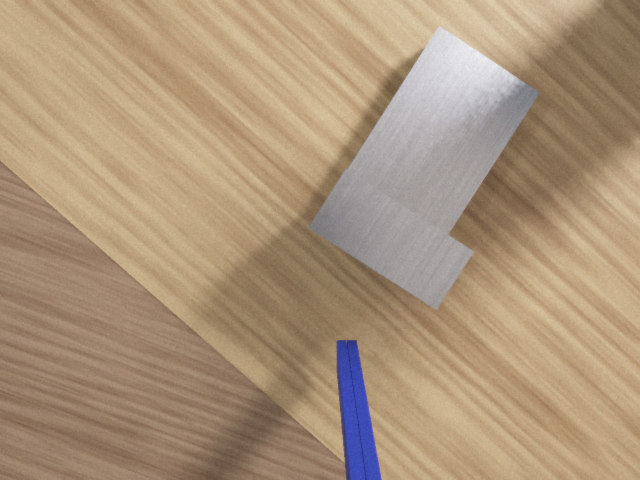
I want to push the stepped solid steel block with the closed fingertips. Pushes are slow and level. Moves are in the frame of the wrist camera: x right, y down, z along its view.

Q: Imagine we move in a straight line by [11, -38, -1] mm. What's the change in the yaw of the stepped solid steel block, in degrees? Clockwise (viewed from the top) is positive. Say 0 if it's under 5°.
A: 0

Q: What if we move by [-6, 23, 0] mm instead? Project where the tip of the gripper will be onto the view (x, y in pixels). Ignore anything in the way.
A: [328, 419]
